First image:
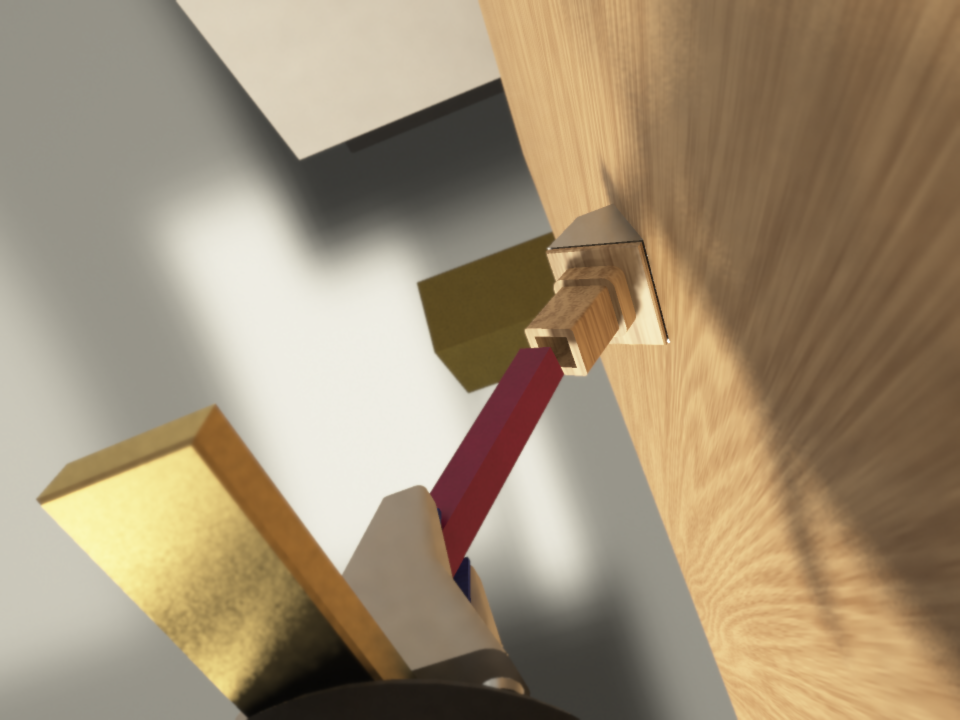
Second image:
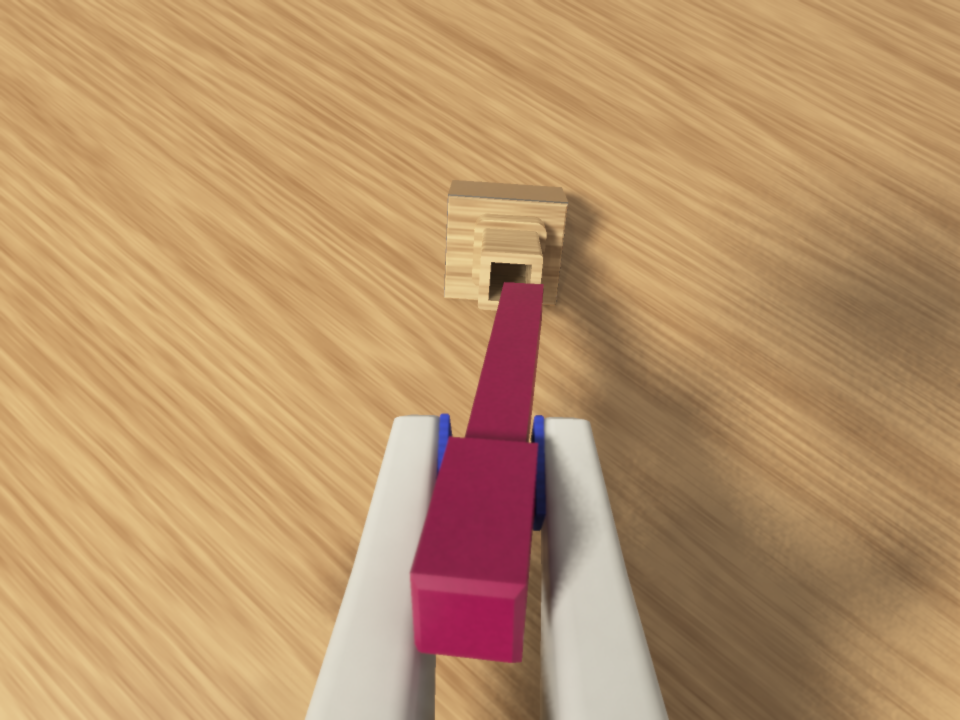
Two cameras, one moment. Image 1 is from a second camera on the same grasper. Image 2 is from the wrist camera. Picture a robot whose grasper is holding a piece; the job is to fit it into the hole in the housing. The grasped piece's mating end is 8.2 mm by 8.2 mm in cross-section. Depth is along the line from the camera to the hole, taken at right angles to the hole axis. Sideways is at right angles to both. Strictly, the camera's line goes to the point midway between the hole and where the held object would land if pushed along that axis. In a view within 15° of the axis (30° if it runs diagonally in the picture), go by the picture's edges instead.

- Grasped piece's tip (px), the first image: (542, 361)
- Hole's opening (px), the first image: (555, 352)
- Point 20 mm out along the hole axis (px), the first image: (514, 405)
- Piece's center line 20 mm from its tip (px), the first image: (504, 424)
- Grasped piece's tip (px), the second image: (523, 301)
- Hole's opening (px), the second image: (509, 282)
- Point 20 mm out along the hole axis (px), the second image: (511, 318)
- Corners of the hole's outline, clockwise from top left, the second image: (490, 261), (532, 264), (528, 303), (488, 300)
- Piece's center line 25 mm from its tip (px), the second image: (513, 358)
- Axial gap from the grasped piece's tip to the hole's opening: 7.4 mm
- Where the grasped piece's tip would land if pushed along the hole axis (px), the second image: (521, 289)
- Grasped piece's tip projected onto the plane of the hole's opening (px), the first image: (556, 342)

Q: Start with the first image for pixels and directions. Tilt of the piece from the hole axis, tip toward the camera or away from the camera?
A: Toward

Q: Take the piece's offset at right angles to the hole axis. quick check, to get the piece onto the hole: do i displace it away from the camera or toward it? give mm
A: away from the camera, 2.8 mm

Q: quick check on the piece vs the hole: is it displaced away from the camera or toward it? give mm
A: toward the camera, 2.8 mm

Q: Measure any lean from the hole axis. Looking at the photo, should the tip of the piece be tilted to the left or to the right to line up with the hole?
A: To the right.

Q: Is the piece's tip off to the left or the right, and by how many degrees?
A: The left, 6°

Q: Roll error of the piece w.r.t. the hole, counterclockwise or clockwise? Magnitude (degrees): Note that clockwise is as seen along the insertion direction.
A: 3° counterclockwise

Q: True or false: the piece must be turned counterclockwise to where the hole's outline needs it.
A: False

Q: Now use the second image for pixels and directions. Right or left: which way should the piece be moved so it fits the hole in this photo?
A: left

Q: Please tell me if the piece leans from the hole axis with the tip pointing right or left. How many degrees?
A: 6° right
